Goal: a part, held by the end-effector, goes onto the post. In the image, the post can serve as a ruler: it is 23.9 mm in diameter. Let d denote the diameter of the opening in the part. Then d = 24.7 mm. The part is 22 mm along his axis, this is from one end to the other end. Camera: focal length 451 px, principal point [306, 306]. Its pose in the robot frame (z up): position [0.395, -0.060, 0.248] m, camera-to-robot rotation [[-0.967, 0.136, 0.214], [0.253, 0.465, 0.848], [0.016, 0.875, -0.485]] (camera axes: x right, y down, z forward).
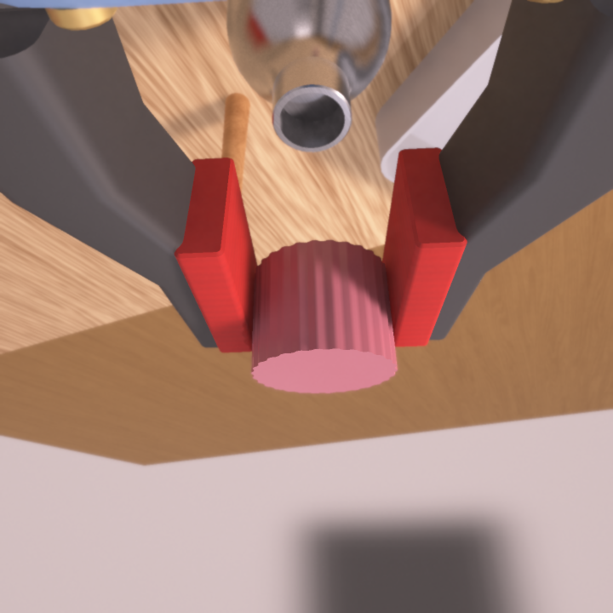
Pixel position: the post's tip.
[312, 122]
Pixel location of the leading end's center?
[320, 276]
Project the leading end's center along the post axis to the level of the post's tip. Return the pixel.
[313, 98]
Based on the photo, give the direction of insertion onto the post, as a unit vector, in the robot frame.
[0.00, 0.00, -1.00]
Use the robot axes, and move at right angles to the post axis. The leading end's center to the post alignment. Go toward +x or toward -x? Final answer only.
+x
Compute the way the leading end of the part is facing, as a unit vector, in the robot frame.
[-0.01, -0.05, -1.00]
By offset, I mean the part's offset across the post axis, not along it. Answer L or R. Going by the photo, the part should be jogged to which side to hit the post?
L
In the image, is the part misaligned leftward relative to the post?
No
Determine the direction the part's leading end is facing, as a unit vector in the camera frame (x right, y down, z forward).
[-0.02, -0.90, 0.44]
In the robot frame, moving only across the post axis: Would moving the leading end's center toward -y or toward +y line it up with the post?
+y
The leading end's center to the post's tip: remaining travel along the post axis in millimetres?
60 mm
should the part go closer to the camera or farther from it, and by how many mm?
farther from the camera, 8 mm
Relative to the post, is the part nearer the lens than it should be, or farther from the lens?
Nearer
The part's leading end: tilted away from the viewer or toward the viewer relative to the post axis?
Toward
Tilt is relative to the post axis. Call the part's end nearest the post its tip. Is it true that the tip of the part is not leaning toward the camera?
No
